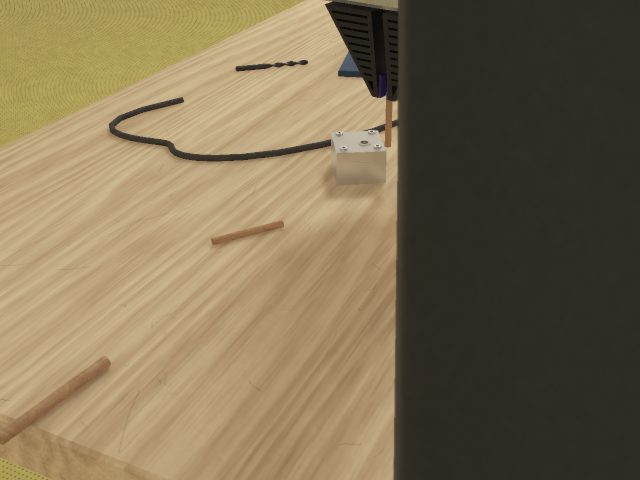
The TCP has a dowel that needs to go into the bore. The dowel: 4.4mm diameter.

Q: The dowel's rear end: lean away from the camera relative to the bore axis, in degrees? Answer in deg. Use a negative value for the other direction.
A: 0
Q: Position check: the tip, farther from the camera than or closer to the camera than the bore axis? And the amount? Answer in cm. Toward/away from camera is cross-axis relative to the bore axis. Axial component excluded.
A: Closer, 0.97 cm
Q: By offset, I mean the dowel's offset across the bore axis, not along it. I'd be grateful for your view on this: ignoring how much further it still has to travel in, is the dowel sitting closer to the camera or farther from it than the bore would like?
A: closer
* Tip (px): x=387, y=146
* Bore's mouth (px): x=364, y=142
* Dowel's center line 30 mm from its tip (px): x=389, y=103
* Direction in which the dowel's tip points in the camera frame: [0.01, 0.86, 0.50]
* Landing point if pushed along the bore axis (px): x=387, y=148
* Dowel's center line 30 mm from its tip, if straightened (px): x=389, y=103
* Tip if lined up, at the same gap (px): x=364, y=140
